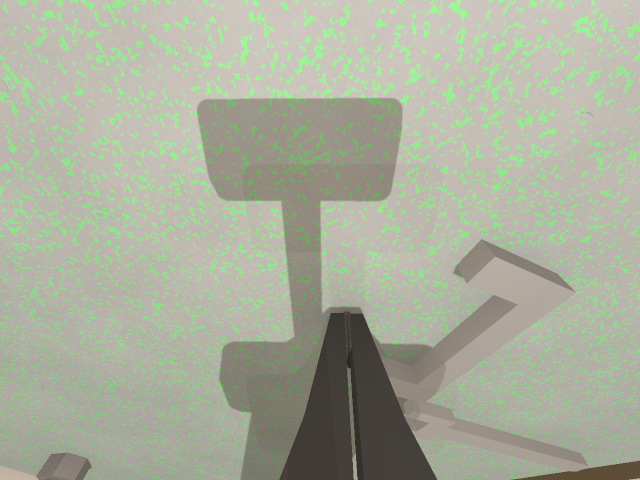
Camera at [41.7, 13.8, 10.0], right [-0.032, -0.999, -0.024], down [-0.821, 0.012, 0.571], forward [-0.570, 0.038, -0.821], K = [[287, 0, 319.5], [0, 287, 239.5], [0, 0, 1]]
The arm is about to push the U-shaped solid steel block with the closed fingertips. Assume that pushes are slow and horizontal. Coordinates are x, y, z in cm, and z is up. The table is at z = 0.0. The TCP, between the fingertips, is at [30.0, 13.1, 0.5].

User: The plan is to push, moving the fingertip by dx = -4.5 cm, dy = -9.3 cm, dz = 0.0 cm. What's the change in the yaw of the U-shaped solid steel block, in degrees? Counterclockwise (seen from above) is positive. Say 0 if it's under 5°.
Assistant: 30

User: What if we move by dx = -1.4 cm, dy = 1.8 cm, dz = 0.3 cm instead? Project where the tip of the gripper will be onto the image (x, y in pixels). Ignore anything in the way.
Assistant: [310, 344]
